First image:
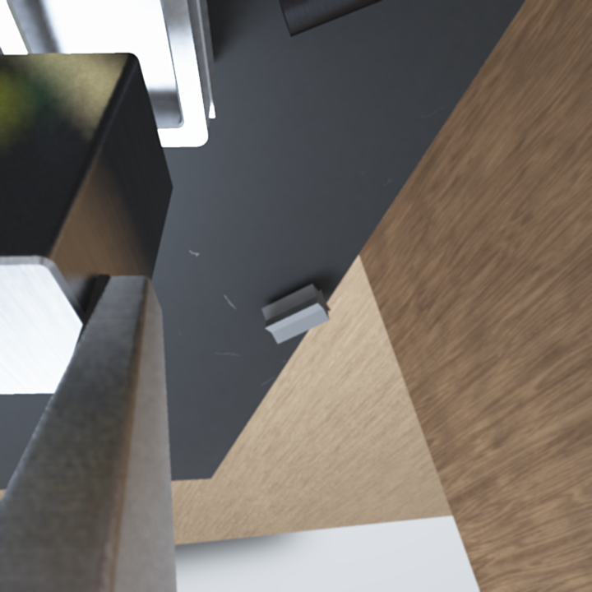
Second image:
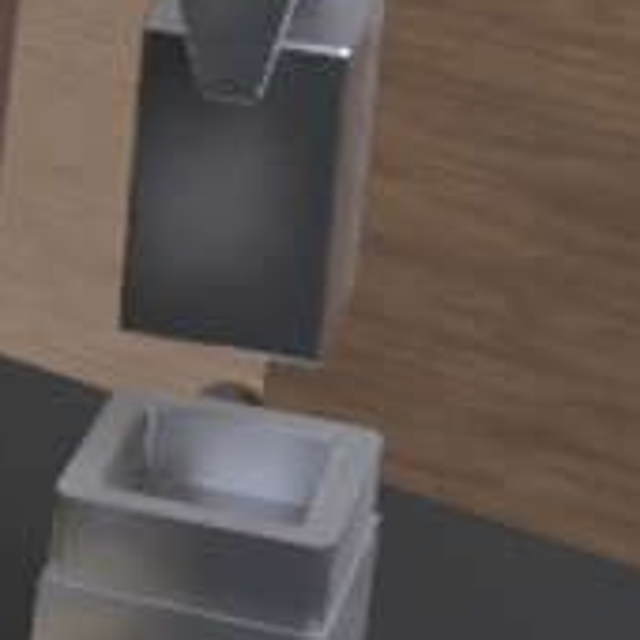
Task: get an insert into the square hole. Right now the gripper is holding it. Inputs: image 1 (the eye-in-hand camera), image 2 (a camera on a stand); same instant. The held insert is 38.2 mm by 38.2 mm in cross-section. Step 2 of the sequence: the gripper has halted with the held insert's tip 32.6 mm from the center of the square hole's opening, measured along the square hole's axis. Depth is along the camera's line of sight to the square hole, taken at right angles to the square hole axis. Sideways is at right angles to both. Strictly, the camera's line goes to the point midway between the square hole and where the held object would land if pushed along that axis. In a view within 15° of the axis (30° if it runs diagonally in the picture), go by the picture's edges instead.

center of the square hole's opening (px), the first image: [104, 67]
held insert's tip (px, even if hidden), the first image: [82, 130]
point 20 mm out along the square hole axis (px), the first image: [89, 104]
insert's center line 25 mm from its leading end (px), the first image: [51, 194]
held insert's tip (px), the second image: [237, 307]
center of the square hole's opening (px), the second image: [222, 461]
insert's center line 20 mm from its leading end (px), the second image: [245, 212]
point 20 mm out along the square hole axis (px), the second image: [231, 369]
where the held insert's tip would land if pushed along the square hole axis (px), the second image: [221, 459]
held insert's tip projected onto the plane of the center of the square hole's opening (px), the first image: [107, 66]
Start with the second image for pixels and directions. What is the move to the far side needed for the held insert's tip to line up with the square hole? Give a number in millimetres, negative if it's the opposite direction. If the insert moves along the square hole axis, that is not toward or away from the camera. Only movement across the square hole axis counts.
-1.0
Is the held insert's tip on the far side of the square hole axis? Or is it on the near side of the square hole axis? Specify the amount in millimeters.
1.0 mm to the far side
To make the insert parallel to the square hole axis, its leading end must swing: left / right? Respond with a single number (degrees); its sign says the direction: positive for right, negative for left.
-1
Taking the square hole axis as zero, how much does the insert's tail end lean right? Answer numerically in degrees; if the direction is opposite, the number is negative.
-1
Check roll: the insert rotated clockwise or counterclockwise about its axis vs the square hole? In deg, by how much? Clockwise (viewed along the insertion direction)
1 degree counterclockwise
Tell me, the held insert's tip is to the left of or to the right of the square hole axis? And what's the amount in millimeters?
0.2 mm left
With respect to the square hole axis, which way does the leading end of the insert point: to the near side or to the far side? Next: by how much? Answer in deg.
2 degrees to the far side
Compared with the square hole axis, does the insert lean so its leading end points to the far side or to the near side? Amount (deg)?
2 degrees to the far side
